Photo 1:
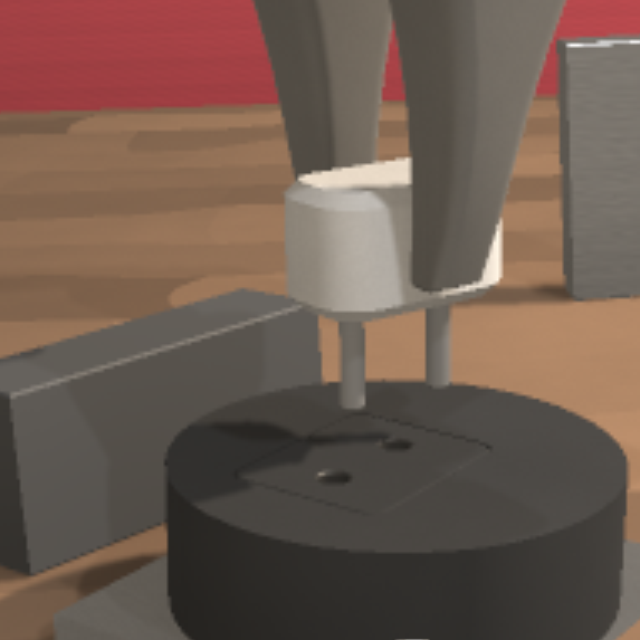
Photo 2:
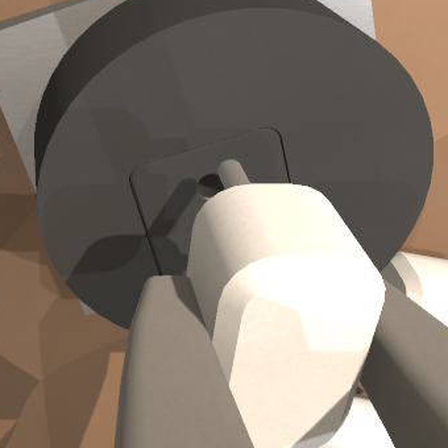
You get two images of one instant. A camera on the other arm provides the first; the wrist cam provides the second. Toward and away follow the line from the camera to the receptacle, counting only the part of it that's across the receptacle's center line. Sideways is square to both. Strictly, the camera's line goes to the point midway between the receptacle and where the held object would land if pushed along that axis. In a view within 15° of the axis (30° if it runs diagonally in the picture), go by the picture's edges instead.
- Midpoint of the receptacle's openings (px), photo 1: [365, 460]
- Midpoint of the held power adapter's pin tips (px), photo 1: [396, 396]
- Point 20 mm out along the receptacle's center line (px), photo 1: [366, 352]
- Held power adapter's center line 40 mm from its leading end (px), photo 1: [394, 175]
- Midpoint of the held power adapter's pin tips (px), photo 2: [222, 210]
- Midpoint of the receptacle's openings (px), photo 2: [220, 222]
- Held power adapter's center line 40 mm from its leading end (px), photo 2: [291, 371]
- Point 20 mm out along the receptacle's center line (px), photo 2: [250, 284]
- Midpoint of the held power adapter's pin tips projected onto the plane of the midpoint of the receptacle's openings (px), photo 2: [210, 186]
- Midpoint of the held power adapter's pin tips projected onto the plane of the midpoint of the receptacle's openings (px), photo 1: [395, 443]
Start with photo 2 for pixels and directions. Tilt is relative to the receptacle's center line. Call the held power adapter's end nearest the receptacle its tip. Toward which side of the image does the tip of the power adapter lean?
Right
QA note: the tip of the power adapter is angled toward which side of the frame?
Right
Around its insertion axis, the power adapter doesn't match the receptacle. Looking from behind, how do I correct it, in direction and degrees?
Counter-clockwise by 19°
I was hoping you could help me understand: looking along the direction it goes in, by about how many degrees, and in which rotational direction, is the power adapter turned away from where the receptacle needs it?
19° clockwise
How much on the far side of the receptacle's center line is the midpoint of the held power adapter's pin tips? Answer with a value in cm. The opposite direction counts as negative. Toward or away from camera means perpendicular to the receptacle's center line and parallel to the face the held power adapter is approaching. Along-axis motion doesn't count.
-0.97
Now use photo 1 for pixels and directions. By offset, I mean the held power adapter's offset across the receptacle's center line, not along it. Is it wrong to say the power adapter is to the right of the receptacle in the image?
No
